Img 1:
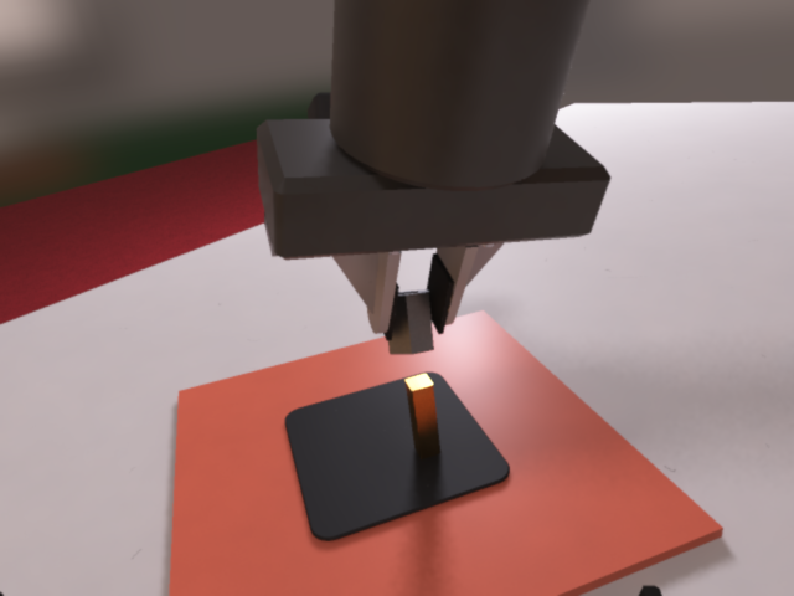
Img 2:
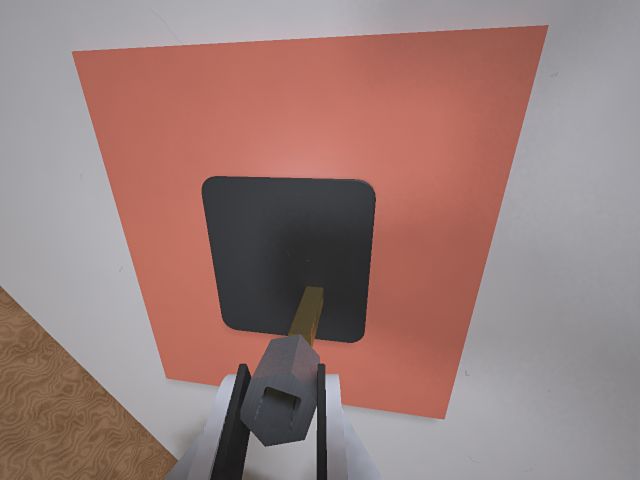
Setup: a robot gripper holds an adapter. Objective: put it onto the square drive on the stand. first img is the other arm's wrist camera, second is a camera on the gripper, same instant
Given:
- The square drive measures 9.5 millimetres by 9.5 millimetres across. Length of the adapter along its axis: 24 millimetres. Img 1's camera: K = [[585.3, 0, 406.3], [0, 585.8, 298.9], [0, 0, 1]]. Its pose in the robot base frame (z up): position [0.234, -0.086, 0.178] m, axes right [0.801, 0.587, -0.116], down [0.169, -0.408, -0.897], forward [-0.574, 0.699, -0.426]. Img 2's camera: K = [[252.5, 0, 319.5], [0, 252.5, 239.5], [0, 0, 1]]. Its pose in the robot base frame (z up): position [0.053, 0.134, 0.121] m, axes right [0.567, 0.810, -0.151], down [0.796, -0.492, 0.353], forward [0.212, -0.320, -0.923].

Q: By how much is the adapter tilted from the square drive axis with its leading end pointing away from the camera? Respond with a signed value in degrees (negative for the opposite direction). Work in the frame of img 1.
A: -20
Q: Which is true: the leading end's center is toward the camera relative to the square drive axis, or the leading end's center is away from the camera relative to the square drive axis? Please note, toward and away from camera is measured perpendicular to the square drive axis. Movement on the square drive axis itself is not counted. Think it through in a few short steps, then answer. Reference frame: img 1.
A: Img 1: leading end at [411, 350], square drive at [418, 381]
Img 2: leading end at [290, 361], square drive at [299, 343]
Let g be the gap along the axis, d the offset away from img 1's camera, and s the offset to the right in img 1
s ≈ -1.2 mm
In img 1 it looks 13.3 mm out along the axis: 0.84 g + 0.55 d = 13.3
In img 2 it looks 6.3 mm out along the axis: 0.71 g - 0.71 d + 0.01 s = 6.3
Solving: g = 13.1 mm, d = 4.2 mm
=> Away
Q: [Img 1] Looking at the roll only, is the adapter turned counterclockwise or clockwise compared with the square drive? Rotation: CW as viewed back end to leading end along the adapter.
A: Clockwise
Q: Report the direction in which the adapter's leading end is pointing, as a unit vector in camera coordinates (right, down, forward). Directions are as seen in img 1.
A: [0.10, 0.99, 0.09]
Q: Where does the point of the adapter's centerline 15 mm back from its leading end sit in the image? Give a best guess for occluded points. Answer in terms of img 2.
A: [283, 388]
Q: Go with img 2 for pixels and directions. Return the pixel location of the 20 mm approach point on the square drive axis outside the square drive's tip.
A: [286, 387]
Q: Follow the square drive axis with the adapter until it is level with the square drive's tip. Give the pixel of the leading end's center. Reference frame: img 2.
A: [299, 335]
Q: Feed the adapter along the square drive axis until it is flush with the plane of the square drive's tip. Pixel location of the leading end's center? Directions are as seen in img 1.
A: [415, 376]
